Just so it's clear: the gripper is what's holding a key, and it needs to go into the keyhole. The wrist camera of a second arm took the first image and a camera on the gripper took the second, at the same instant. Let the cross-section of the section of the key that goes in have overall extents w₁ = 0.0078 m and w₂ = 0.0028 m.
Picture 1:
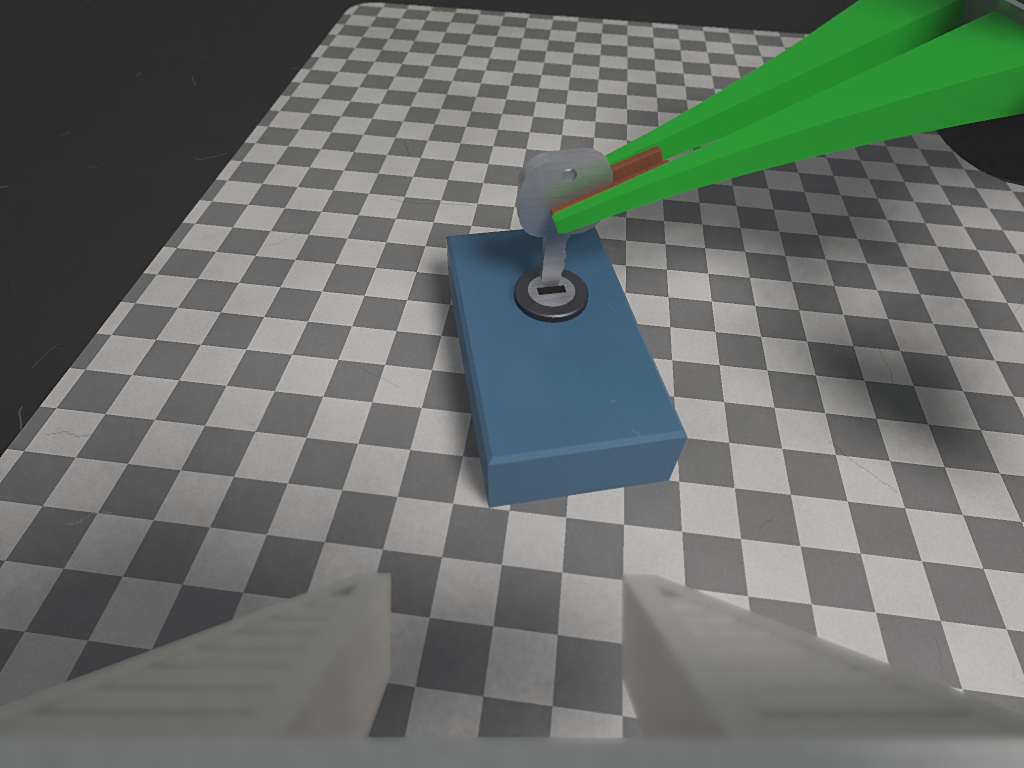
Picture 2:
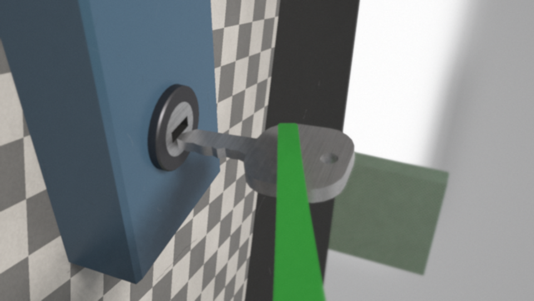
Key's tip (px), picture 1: (552, 282)
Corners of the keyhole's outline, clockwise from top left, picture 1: (536, 288), (564, 285), (566, 292), (538, 295)
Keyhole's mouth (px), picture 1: (551, 290)
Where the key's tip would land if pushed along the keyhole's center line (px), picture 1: (552, 283)
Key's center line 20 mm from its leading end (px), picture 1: (559, 230)
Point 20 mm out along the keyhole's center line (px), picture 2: (254, 146)
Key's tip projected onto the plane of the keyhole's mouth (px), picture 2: (179, 140)

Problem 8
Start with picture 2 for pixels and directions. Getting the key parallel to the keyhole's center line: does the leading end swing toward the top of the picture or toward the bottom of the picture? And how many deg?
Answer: 4 degrees up

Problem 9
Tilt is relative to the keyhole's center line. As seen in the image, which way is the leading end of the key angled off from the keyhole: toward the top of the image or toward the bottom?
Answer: bottom

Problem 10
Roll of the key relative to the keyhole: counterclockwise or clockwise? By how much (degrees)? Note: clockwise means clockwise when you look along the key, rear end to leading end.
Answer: 1 degree counterclockwise
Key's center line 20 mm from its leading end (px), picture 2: (254, 152)

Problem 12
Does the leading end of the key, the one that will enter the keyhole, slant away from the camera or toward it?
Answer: away

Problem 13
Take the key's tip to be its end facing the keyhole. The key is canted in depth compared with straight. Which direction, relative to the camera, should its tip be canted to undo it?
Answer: Toward the camera

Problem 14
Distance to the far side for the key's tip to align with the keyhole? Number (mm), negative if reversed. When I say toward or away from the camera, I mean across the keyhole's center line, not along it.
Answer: -1
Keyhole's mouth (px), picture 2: (179, 129)
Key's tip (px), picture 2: (180, 140)

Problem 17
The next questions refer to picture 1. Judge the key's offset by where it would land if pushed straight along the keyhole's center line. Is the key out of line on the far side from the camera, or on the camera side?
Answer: On the far side from the camera, 3 mm.
